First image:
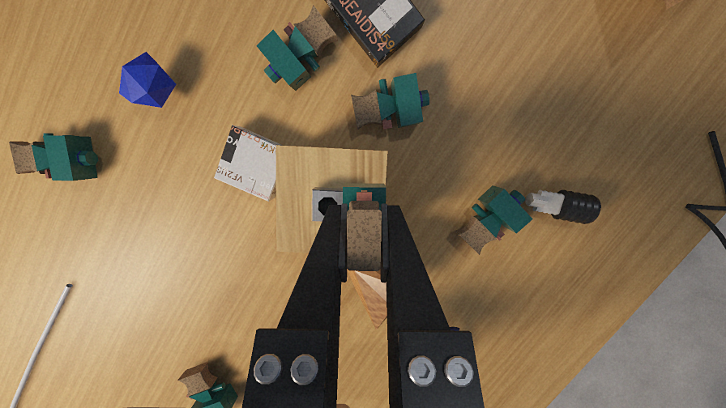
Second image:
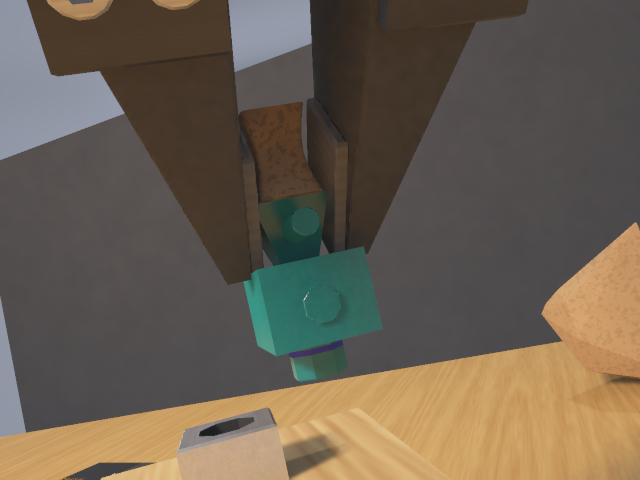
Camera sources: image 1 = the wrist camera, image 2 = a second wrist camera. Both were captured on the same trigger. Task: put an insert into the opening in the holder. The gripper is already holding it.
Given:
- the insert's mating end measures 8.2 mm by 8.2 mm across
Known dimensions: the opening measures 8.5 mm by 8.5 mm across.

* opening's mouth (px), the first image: [327, 206]
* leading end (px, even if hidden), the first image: [364, 210]
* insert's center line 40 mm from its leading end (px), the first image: [364, 239]
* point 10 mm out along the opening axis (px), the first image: [324, 211]
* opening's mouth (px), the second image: [226, 426]
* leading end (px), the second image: [321, 374]
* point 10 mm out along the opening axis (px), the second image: [213, 362]
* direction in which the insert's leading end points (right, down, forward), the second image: [0.22, 0.97, -0.07]
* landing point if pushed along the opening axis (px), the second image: [327, 399]
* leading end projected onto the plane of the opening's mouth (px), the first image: [364, 208]
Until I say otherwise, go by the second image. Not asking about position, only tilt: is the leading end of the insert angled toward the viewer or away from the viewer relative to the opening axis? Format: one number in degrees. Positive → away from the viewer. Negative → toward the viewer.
0
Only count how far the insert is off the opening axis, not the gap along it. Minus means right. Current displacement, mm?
-16.0 mm
